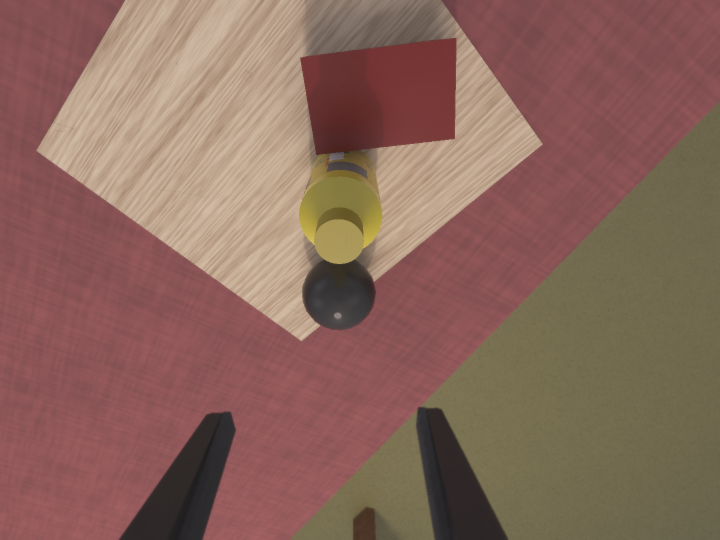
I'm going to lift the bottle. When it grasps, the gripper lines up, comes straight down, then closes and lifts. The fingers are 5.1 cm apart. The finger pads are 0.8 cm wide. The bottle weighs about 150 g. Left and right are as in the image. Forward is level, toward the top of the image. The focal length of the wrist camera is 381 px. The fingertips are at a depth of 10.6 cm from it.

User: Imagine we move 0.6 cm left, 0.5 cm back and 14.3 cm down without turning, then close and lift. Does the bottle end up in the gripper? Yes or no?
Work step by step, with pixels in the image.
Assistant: Open fingertips: (289, 226) and (373, 225)
Their height above the table: 9.8 cm
Way in: clear.
The fingers overlap it by 2.2 cm from their tips.
Width at the pads: 2.9 cm
Once gripped, the pads press on it about 20° from head-on.
Weight: about 150 g
Center of mass: (342, 199), 0.1 cm horizontally from the middle of where it's gripped
The pads can hold that.
Answer: Yes
